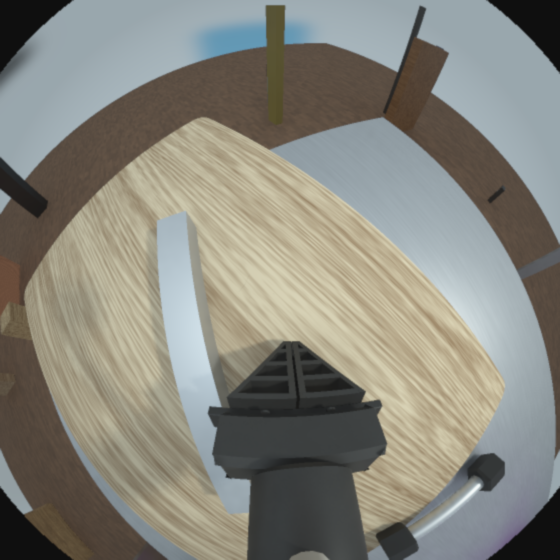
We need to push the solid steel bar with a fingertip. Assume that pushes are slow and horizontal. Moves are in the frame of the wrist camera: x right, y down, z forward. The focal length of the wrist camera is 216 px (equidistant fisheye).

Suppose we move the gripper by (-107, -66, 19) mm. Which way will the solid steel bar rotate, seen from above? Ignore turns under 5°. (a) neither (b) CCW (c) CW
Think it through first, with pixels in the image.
The push goes from (291, 349) to (171, 265).
In the image, it goes mostly left.
The center of mass is at (198, 368).
The push's line passes above the center of mass.
Pushing left, above the center of mass, turns it counterclockwise.
Answer: b
